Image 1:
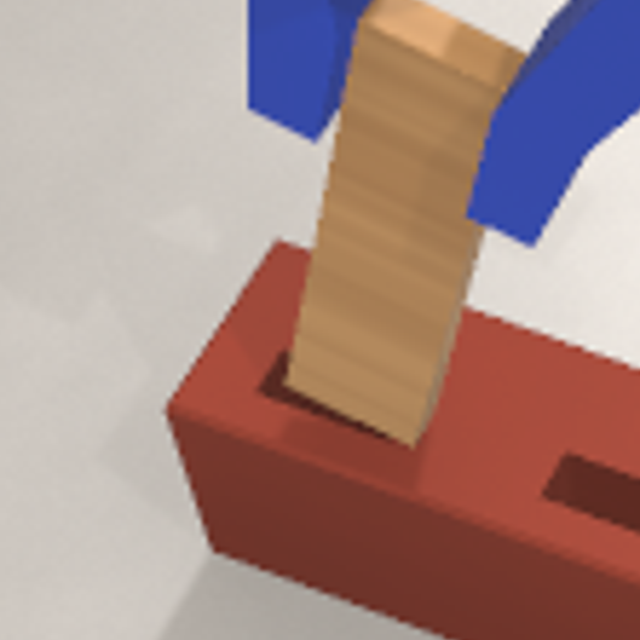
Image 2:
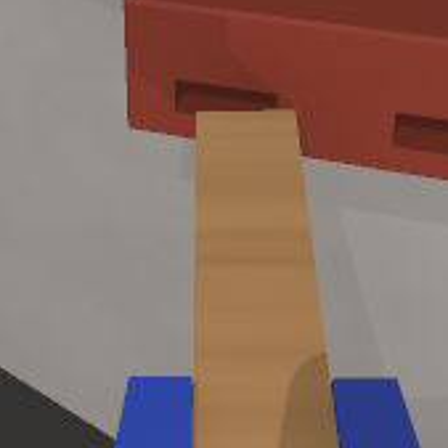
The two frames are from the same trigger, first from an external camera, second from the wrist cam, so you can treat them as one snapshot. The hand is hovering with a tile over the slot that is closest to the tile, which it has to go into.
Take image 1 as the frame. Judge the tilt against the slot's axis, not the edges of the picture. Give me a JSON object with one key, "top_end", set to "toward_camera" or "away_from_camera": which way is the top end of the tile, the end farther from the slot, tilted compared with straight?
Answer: {"top_end": "toward_camera"}
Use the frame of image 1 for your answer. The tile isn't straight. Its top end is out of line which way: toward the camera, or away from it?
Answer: toward
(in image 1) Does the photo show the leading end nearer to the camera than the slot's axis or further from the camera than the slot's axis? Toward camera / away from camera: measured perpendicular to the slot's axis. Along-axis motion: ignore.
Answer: Nearer
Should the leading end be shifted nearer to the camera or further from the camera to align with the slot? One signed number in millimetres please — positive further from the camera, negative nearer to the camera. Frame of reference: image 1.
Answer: 3.6
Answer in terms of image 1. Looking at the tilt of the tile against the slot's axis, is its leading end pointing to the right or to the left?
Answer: Left
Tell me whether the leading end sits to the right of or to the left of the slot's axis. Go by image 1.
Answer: Right
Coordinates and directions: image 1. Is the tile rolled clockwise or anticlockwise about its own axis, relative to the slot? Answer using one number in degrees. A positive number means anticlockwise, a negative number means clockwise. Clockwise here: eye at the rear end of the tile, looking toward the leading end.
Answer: 1
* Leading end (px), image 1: [360, 399]
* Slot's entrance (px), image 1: [336, 395]
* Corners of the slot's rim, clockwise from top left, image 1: [282, 348], [417, 397], [390, 442], [254, 392]
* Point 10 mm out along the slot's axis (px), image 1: [324, 348]
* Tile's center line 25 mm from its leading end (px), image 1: [385, 294]
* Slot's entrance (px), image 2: [225, 103]
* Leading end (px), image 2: [245, 123]
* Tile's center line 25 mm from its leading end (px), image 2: [250, 218]
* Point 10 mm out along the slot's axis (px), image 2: [210, 136]
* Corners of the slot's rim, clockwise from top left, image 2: [174, 78], [277, 94], [276, 127], [174, 111]
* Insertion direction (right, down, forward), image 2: [0.30, -0.49, 0.82]
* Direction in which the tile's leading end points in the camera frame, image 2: [0.04, -0.48, 0.87]
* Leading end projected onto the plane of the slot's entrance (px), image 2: [249, 112]
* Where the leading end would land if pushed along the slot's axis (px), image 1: [363, 414]
